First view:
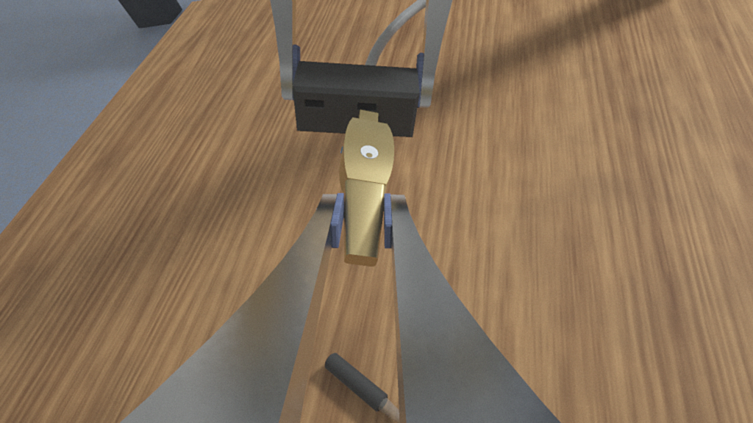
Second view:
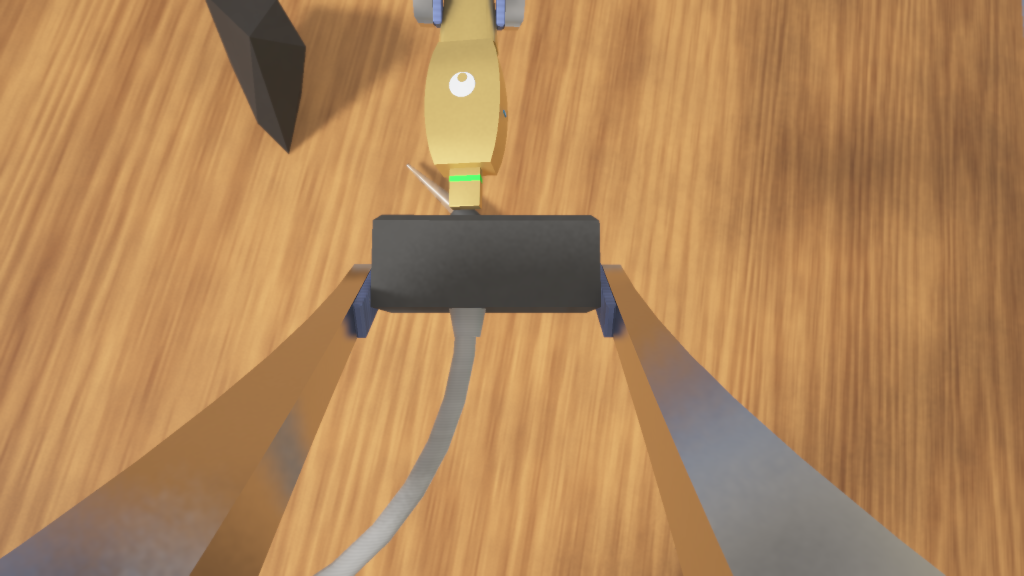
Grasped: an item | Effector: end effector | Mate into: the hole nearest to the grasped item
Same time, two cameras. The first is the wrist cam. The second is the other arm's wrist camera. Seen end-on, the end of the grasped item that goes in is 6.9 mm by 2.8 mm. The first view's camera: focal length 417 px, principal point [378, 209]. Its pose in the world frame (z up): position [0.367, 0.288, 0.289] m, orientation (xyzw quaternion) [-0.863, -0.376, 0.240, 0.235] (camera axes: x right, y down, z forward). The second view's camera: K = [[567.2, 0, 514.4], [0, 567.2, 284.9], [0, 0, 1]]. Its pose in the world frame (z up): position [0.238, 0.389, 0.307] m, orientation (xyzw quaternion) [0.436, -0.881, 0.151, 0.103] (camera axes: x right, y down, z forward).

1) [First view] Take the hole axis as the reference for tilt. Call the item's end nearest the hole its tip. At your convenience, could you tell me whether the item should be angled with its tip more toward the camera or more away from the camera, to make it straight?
Away

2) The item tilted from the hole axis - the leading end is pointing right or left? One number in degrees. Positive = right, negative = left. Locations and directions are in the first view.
+1

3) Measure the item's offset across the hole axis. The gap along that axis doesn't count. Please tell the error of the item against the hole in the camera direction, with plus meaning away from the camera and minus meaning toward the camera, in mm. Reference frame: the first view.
+1.1 mm

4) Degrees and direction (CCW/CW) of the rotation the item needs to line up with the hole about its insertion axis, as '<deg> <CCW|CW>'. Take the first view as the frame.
9 CCW

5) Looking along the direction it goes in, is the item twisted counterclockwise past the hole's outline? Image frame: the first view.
No.

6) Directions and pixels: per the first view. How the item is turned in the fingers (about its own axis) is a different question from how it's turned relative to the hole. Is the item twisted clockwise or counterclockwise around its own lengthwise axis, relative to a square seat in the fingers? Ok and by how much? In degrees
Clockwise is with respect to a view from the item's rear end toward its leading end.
12° clockwise
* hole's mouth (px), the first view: [367, 107]
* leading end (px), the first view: [368, 114]
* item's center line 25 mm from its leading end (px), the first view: [366, 161]
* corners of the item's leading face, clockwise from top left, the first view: [360, 109], [378, 112], [376, 118], [358, 115]
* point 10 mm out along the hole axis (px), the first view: [366, 123]
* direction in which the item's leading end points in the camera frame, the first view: [0.02, -0.78, 0.62]
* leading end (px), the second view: [465, 207]
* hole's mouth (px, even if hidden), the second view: [468, 219]
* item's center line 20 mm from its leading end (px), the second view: [467, 122]
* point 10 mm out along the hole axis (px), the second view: [468, 175]
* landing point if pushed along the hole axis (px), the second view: [465, 220]
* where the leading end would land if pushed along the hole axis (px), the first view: [368, 109]

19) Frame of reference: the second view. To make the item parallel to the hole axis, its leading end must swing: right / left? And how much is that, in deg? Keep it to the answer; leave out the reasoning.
1° right

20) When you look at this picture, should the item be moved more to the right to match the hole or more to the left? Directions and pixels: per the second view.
right

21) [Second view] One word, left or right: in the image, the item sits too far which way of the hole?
left
